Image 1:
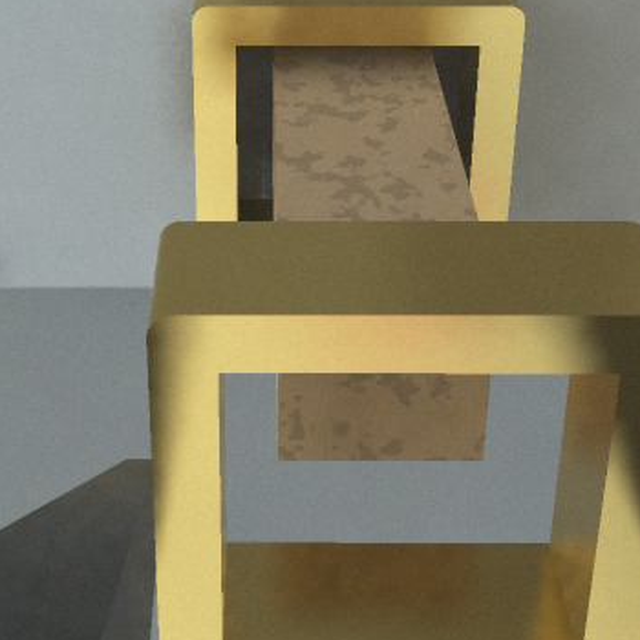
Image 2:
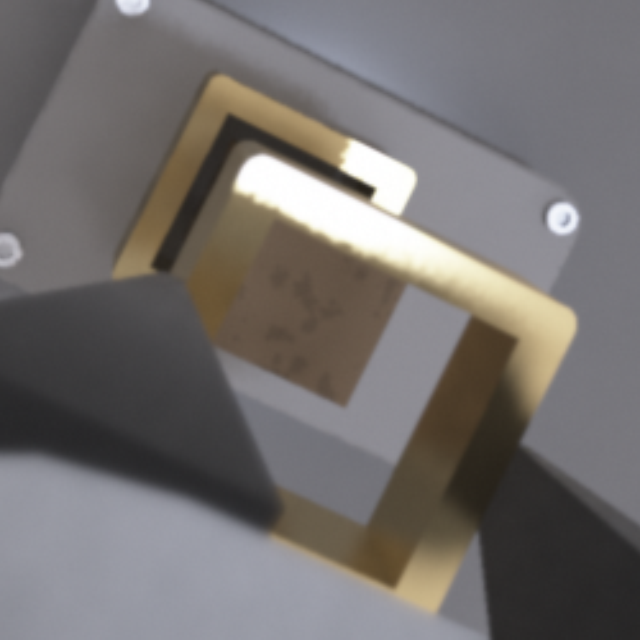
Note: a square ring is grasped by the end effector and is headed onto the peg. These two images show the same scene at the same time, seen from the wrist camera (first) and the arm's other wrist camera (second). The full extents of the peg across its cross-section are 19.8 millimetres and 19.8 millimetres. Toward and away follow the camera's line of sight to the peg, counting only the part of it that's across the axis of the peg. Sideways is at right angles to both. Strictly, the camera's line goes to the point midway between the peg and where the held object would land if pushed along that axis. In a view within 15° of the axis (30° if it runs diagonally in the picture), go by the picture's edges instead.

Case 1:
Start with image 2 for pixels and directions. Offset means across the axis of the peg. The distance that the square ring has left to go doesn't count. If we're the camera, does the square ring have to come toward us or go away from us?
toward us
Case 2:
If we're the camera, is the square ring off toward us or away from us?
away from us
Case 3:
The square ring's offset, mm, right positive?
-3 mm
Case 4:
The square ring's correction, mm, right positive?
3 mm
